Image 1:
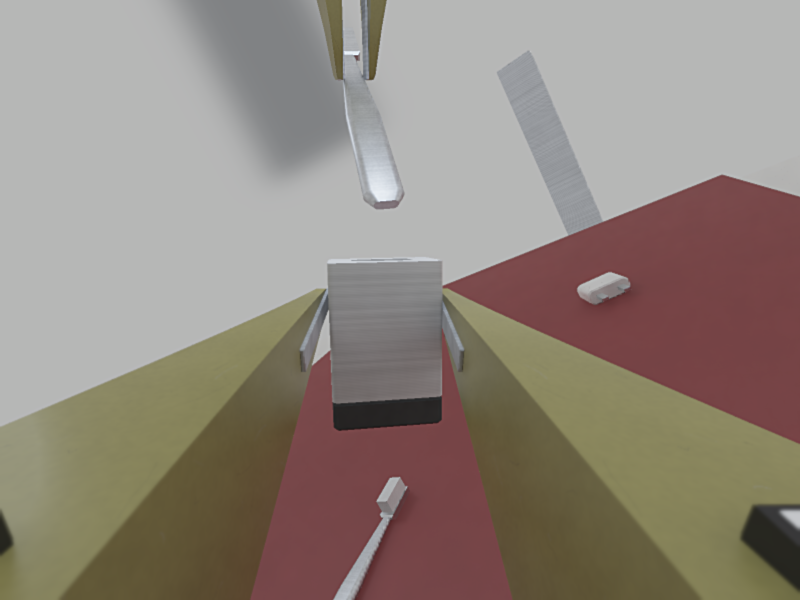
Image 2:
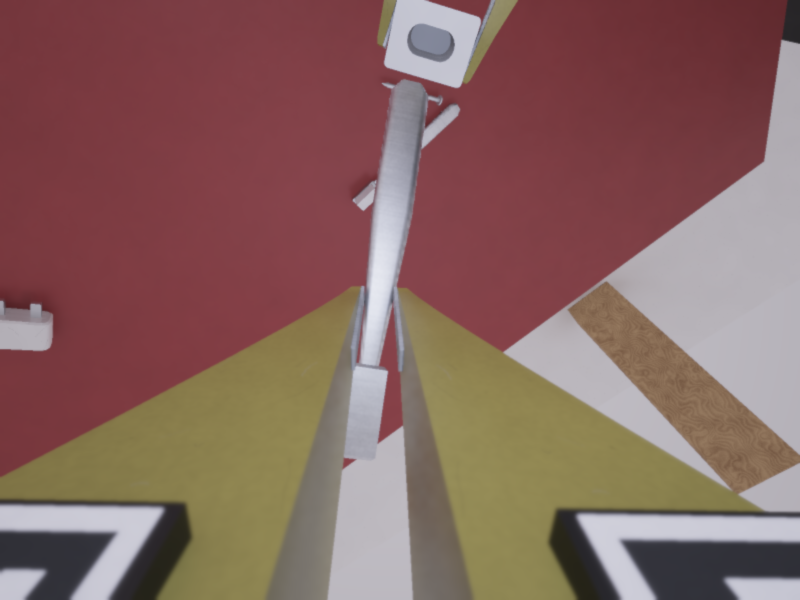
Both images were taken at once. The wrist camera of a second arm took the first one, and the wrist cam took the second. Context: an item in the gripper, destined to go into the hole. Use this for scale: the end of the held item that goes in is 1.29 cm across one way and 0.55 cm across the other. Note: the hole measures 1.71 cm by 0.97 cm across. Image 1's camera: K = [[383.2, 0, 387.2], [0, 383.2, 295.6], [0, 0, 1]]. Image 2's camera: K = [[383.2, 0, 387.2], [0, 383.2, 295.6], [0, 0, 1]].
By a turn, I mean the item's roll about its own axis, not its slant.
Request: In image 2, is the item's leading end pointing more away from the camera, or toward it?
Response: away
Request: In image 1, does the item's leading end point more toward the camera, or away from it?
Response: toward
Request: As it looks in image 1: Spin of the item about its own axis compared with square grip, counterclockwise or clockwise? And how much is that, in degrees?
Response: counterclockwise, 6 deg
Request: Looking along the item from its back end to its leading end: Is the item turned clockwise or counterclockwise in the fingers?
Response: clockwise
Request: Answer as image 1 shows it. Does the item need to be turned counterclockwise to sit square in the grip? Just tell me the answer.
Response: no
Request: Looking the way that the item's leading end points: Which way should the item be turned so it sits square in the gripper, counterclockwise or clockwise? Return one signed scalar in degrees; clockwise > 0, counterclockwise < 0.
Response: -6
